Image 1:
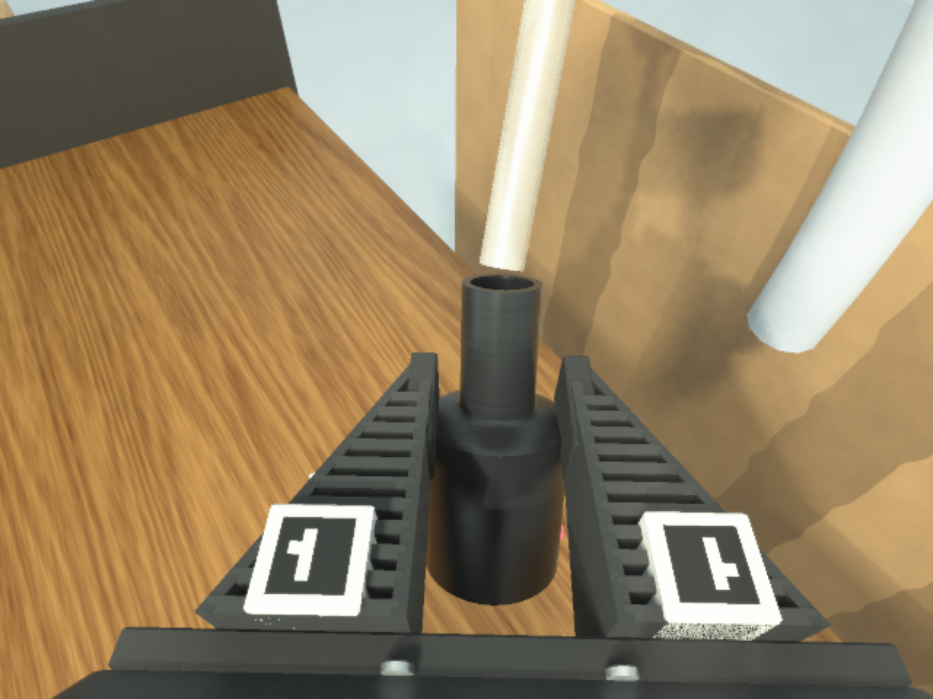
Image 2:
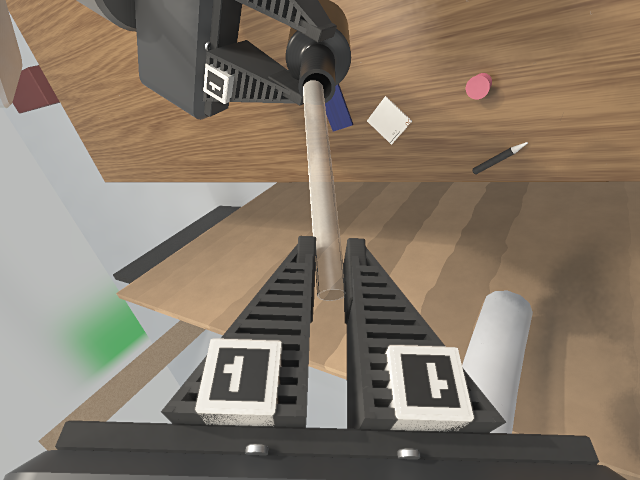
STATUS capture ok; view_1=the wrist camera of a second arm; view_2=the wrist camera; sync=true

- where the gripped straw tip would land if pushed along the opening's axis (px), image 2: (313, 85)
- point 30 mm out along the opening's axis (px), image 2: (315, 119)

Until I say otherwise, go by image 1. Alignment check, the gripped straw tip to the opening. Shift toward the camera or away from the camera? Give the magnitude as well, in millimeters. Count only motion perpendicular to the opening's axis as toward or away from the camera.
away, 2.1 mm
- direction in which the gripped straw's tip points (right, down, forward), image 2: [-0.07, -0.85, 0.52]
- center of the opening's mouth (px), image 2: (317, 87)
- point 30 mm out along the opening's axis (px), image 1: (507, 142)
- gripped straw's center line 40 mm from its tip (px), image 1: (536, 75)
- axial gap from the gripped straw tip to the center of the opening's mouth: 3.9 mm
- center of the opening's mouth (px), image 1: (502, 282)

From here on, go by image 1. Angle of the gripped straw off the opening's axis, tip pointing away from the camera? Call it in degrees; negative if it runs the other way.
-8.3

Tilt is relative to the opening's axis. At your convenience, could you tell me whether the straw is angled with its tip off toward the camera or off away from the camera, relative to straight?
Toward
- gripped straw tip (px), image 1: (501, 267)
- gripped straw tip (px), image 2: (313, 89)
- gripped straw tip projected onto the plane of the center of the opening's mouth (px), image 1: (500, 284)

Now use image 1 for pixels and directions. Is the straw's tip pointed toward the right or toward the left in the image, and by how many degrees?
Toward the left, 8.1°

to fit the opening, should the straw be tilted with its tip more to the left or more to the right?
right

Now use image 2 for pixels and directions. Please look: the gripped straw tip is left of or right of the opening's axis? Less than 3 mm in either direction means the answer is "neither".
neither

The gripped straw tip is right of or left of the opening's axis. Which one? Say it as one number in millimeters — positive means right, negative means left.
-2.0
